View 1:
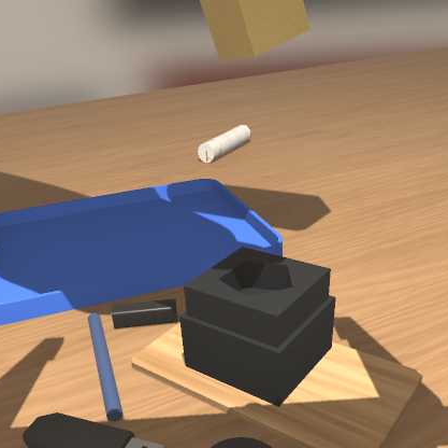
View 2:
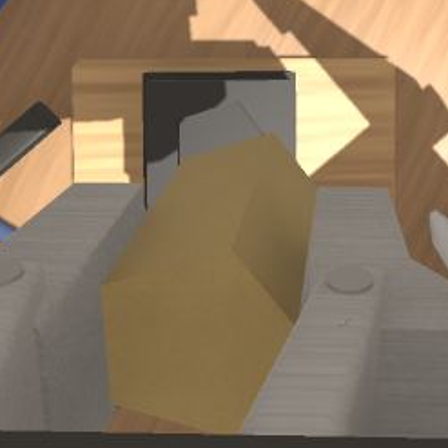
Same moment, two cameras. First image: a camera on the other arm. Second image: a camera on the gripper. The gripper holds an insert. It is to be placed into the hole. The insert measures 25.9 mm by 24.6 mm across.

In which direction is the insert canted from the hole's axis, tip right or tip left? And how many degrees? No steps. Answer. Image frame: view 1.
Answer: 17° right
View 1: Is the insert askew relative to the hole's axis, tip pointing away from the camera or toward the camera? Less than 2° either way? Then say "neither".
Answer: Away
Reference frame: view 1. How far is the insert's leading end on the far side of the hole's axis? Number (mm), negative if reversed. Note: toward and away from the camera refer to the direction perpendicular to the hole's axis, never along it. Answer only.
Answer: -2
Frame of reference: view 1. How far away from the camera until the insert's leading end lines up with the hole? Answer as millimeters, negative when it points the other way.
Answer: 2
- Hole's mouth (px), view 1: (257, 277)
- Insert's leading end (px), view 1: (266, 41)
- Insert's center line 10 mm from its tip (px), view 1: (255, 1)
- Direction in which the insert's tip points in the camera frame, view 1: [0.36, 0.74, 0.57]
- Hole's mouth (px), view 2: (221, 150)
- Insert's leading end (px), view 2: (250, 202)
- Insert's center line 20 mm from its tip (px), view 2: (229, 261)
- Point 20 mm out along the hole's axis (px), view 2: (222, 160)
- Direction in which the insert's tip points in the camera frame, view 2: [0.00, -0.27, 0.96]
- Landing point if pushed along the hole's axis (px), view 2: (237, 150)
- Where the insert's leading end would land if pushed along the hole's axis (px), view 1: (267, 280)
